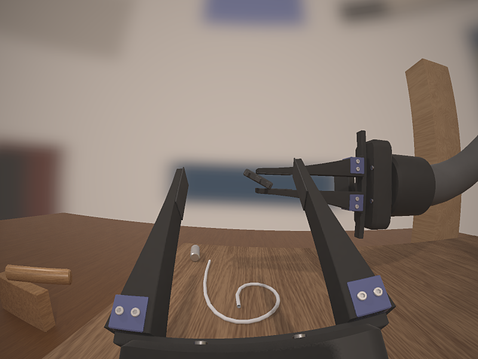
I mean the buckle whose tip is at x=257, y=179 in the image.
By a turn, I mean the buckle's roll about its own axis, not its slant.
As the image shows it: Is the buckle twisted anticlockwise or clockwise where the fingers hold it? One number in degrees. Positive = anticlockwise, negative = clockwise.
-27
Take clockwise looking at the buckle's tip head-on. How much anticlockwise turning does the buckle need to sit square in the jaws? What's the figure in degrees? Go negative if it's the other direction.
27
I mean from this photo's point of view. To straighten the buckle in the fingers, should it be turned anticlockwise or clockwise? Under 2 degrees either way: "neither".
Anticlockwise
